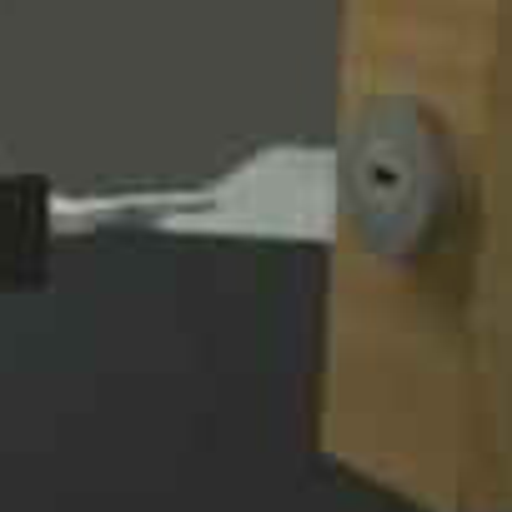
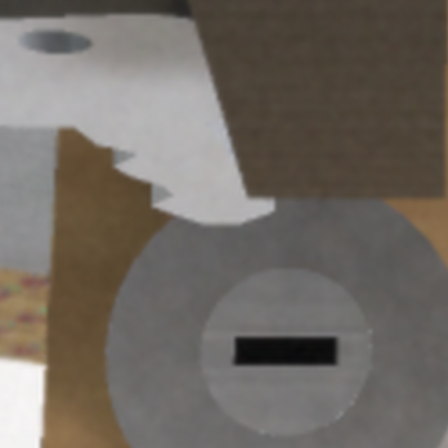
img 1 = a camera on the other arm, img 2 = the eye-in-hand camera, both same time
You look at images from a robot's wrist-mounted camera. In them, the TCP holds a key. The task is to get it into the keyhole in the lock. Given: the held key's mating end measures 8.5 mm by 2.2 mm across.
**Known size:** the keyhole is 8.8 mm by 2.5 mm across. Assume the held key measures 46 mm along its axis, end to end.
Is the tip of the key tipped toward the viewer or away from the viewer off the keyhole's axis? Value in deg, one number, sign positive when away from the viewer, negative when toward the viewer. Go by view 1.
+3
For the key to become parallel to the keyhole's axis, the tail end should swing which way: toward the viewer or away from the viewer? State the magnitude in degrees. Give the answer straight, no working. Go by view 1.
3 degrees away
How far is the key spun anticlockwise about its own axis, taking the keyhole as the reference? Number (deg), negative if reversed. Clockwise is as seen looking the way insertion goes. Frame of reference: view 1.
+1
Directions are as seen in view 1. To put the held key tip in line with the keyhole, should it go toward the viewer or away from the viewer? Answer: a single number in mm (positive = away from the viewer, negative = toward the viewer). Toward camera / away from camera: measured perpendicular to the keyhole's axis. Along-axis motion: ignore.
-1
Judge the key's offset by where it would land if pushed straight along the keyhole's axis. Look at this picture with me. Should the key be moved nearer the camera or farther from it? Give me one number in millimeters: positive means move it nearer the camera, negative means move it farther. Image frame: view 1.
+1 mm
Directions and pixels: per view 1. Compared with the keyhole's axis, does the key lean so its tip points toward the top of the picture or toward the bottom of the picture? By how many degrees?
1 degree up
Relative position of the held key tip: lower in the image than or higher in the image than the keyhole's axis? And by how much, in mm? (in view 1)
3 mm lower
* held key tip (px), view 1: (214, 202)
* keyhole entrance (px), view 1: (383, 176)
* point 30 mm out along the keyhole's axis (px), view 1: (240, 182)
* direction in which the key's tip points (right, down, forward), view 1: [0.81, -0.06, 0.58]
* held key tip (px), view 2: (222, 208)
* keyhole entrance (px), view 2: (285, 351)
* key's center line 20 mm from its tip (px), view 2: (154, 129)
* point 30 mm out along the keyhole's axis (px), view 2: (231, 271)
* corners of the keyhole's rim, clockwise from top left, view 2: (234, 336), (338, 337), (337, 366), (233, 365)
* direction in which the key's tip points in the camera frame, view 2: [0.13, 0.17, 0.98]
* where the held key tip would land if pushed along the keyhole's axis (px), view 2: (287, 312)
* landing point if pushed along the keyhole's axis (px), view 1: (382, 194)
